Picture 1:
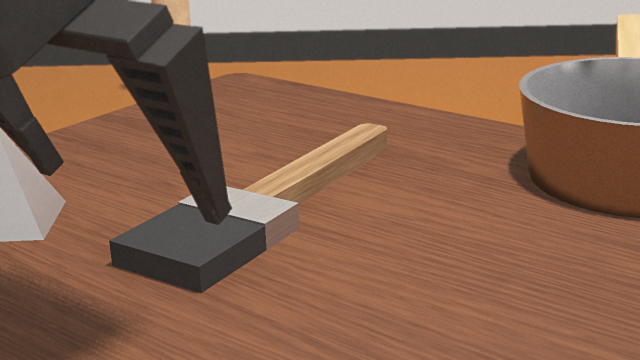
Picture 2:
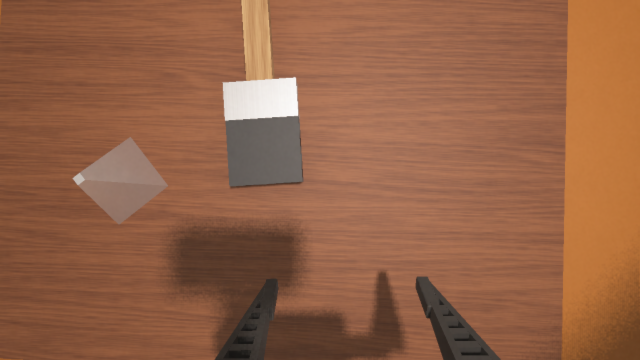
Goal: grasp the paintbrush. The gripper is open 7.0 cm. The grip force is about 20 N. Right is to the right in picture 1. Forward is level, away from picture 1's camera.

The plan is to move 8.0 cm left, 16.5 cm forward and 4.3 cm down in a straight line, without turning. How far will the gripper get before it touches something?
About 12.5 cm
